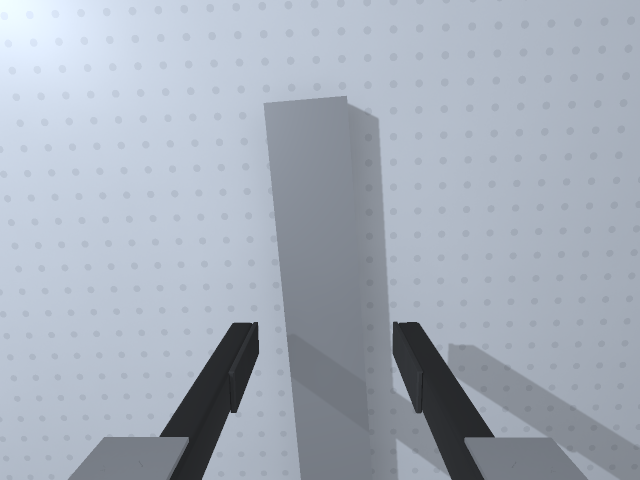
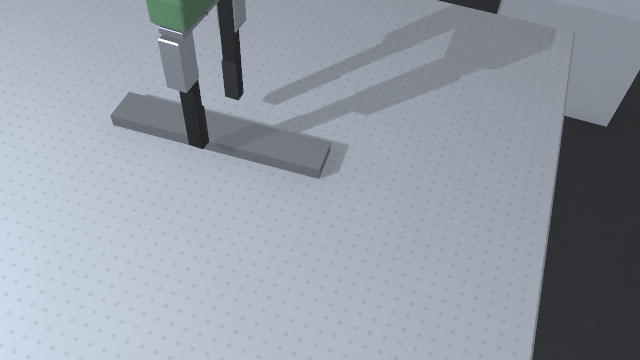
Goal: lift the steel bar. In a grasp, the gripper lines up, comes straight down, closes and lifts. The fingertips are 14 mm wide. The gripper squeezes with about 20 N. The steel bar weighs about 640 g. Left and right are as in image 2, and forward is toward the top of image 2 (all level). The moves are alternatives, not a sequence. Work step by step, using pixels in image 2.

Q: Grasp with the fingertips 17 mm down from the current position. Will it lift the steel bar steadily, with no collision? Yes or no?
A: Open fingertips: [204, 153] and [233, 112]
Their height above the table: 7 mm
Way in: clear.
The fingers overlap it by 5 mm from their tips.
Width at the pads: 34 mm
Once gripped, the pads press on it head-on.
Weight: about 640 g
Center of mass: [220, 133], 1 mm horizontally from the middle of where it's gripped
The pads can hold that.
Answer: Yes

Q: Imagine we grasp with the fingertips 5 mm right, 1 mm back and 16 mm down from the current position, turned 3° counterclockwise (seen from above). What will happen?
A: Open fingertips: [211, 153] and [237, 112]
Their height above the table: 8 mm
Way in: clear.
The fingers overlap it by 4 mm from their tips.
Width at the pads: 34 mm
Once gripped, the pads press on it head-on.
Weight: about 640 g
Center of mass: [220, 133], 4 mm horizontally from the middle of where it's gripped
The pads can hold that.
Answer: It's held firmly, and lifts cleanly.
